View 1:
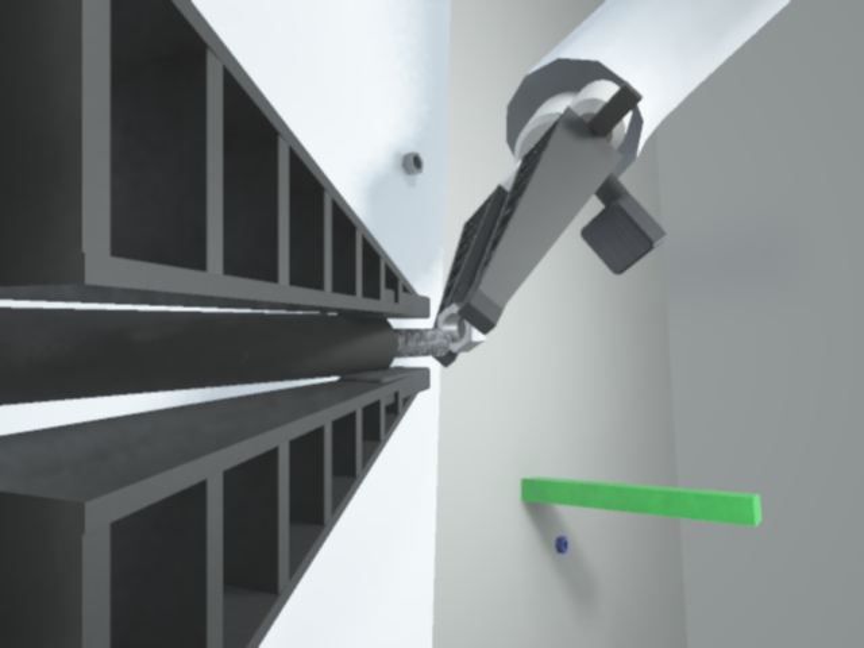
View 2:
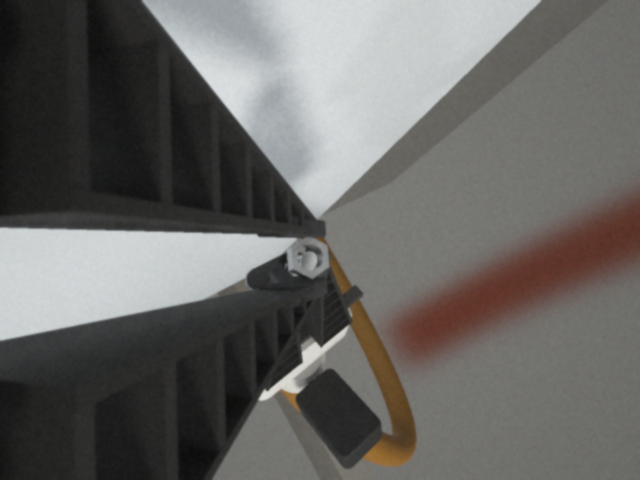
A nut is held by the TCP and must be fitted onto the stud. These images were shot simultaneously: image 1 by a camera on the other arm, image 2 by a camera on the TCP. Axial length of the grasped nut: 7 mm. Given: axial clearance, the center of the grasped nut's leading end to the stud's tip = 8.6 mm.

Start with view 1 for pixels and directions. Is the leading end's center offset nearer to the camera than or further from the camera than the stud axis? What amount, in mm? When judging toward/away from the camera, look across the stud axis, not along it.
further, 2.3 mm

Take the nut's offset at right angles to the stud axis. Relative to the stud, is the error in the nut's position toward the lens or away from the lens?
Away from the lens
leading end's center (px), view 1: [453, 328]
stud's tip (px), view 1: [440, 342]
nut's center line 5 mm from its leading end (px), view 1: [464, 327]
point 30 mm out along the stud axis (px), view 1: [503, 339]
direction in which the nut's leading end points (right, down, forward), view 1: [-0.68, 0.02, -0.73]
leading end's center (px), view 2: [305, 259]
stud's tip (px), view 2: [309, 261]
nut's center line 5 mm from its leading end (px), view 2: [309, 257]
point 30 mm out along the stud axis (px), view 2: [339, 251]
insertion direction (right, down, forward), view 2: [-0.32, 0.15, 0.94]
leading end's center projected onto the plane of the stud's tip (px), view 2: [298, 261]
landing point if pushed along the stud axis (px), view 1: [434, 328]

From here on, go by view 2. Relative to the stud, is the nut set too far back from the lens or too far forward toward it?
Too far forward toward the lens, 4.3 mm.

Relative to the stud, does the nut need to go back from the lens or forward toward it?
Back from the lens, 4.3 mm.
